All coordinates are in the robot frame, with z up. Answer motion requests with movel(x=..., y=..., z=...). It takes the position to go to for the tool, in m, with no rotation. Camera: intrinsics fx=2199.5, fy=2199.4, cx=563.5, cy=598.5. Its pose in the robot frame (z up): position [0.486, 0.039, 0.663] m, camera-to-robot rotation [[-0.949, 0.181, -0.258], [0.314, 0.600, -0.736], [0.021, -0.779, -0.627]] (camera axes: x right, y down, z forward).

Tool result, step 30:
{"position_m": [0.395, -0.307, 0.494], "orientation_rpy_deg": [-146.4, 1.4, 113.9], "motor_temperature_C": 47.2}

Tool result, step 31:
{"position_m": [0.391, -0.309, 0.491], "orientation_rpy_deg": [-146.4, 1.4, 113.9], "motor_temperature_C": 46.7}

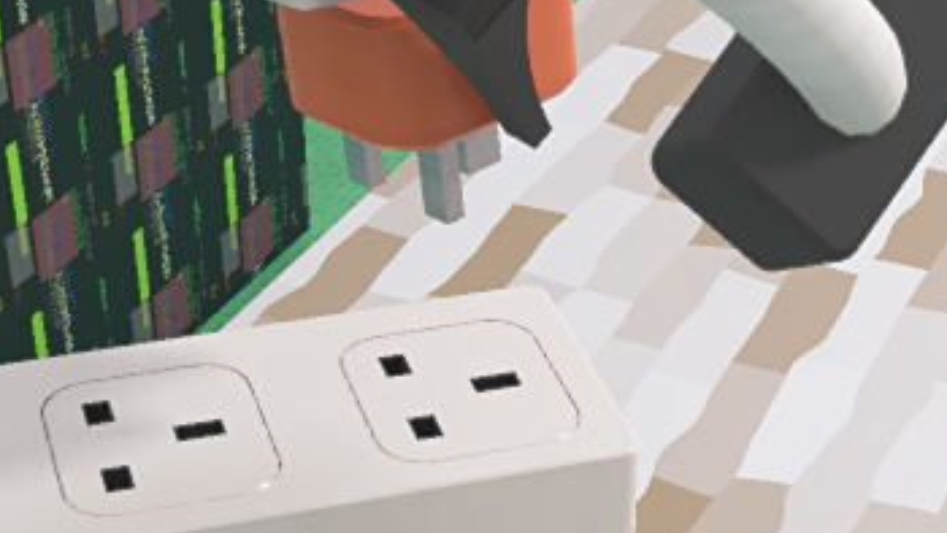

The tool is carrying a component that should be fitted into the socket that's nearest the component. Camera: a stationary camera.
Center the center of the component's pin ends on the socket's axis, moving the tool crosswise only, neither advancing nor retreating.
movel(x=0.391, y=-0.304, z=0.491)
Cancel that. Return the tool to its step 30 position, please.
movel(x=0.395, y=-0.307, z=0.494)
